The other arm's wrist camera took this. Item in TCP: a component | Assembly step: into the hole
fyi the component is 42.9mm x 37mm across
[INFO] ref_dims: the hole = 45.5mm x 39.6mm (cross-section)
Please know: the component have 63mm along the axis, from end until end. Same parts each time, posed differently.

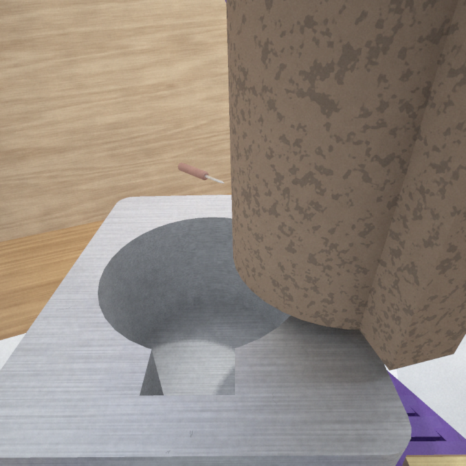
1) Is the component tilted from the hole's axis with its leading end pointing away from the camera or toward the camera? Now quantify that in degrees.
away, 0.1°
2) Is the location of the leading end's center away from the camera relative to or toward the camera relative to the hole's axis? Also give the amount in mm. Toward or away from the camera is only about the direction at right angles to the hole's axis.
away, 3.2 mm
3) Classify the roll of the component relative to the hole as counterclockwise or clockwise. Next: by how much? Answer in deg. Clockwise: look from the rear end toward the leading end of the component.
counterclockwise, 13.7°
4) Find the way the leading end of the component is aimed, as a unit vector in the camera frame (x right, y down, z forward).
[0.02, 0.84, 0.54]

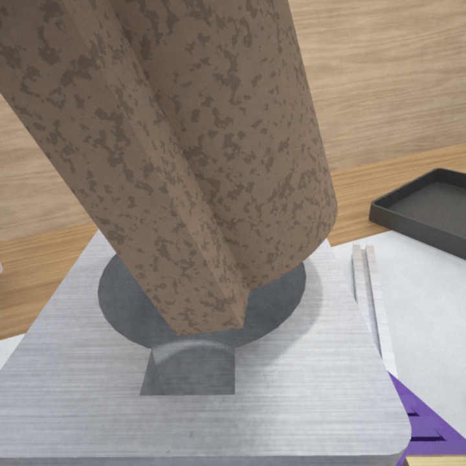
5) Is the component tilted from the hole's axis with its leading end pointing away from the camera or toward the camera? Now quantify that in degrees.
toward, 2.7°
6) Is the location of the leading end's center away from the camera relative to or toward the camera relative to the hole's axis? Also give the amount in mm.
away, 2.5 mm
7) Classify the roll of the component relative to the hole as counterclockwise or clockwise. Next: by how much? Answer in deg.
clockwise, 10.3°
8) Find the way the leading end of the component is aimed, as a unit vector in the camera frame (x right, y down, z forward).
[0.37, 0.79, 0.48]

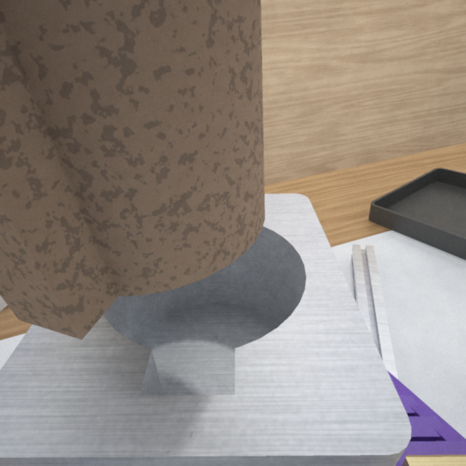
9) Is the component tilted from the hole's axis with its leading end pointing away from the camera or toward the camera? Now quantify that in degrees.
away, 2.3°
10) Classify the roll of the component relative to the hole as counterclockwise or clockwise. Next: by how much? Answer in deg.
clockwise, 19.6°
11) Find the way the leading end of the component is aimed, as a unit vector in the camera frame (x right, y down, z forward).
[0.08, 0.81, 0.58]
